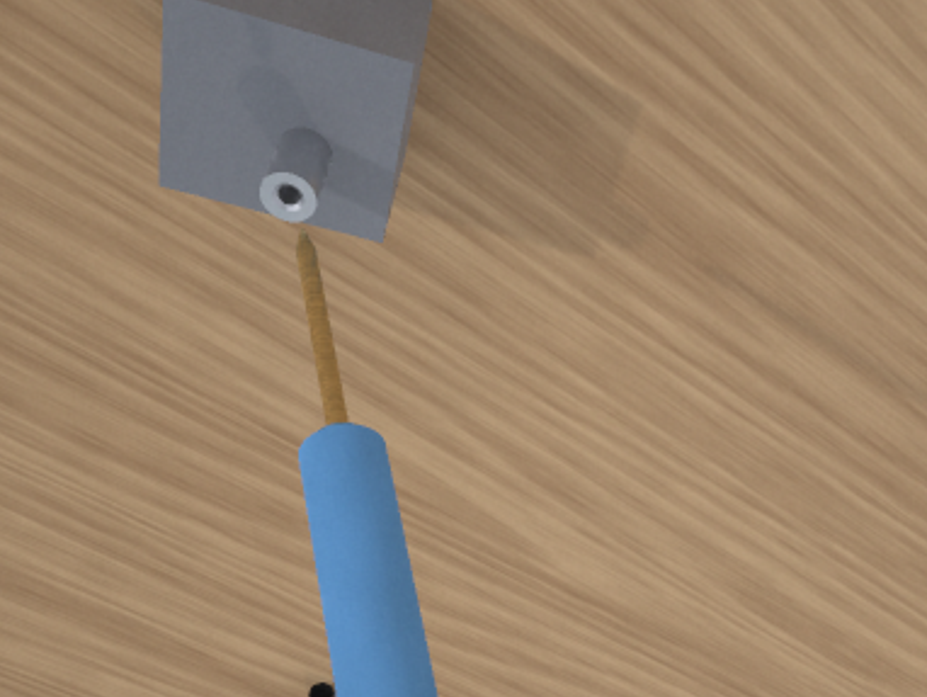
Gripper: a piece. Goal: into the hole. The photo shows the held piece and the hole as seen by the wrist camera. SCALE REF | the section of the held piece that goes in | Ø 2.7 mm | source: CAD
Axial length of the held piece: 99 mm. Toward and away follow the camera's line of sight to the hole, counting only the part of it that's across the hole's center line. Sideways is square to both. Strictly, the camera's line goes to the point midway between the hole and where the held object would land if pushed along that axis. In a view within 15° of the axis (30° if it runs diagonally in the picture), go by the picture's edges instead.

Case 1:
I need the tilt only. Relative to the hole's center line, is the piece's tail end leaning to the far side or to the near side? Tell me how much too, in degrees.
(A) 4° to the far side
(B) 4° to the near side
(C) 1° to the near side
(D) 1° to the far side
A

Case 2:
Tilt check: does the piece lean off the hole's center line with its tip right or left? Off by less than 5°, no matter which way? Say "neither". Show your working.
Tip at (301, 229)
50 mm back along its center line: (356, 526)
If it were straight, that would be at (214, 477)
The difference has a component of 152.6 px right
At about 9.4 px/mm, that's 152.6 / 9.4 = 16.2 mm
Its tail end leans asin(16.2 / 50) = 19° that way, so its tip points left
Answer: left

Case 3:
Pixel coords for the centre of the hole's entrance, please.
(288, 197)

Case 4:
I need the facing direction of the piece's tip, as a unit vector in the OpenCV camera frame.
[-0.29, -0.82, 0.50]

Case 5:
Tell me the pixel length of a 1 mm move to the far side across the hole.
6.0

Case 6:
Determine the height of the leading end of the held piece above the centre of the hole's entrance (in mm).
7.1 mm

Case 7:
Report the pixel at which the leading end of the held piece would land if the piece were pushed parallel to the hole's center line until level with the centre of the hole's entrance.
(311, 202)

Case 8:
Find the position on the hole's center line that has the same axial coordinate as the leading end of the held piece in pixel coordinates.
(277, 224)

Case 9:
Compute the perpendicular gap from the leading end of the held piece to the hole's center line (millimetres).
3.2 mm
